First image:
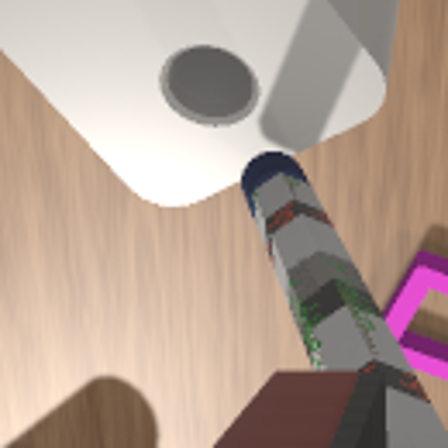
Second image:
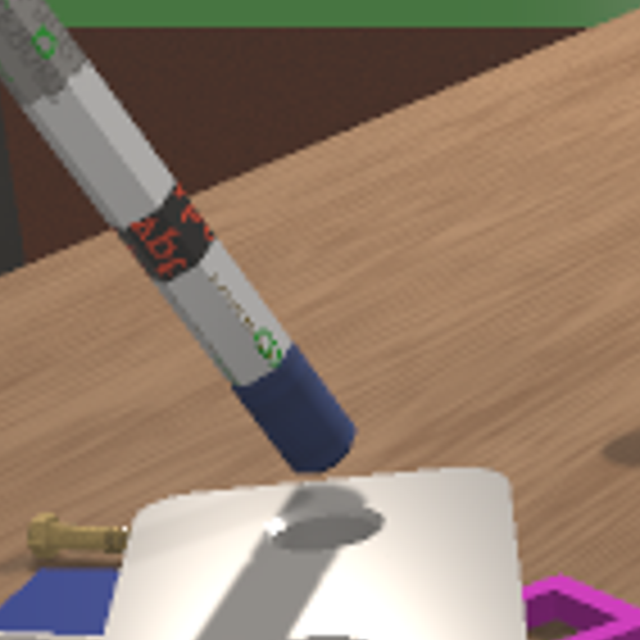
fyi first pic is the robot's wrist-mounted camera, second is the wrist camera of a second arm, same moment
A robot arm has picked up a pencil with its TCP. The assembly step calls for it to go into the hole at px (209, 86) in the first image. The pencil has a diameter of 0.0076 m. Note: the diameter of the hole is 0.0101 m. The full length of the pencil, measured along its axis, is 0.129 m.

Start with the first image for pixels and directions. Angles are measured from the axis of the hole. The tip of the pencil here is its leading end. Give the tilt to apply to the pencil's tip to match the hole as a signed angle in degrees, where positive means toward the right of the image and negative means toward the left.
+7°
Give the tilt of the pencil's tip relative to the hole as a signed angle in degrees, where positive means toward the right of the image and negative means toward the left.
-7°
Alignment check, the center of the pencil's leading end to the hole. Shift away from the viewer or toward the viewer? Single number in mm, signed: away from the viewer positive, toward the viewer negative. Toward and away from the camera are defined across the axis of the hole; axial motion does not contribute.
-9.5
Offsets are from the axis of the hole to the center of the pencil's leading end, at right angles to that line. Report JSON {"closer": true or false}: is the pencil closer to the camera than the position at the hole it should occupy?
{"closer": false}
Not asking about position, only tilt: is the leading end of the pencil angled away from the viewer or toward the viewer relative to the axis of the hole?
Away
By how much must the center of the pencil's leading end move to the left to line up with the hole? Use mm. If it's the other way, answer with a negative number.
9.7
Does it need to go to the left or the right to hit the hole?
left
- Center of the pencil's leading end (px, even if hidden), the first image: (272, 179)
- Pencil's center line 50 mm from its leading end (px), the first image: (325, 292)
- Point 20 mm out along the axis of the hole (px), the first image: (180, 190)
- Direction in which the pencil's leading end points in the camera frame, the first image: [-0.28, -0.26, 0.92]
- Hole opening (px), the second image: (323, 527)
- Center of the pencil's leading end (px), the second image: (328, 454)
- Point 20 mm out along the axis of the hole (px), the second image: (300, 325)
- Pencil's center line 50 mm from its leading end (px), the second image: (38, 62)
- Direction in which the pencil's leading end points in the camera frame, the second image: [0.58, 0.66, 0.48]
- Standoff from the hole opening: 2.5 mm
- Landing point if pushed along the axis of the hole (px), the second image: (330, 478)
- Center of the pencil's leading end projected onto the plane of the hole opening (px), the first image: (274, 167)
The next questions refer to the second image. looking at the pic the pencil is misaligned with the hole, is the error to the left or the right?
to the right
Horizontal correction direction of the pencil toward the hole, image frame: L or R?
L
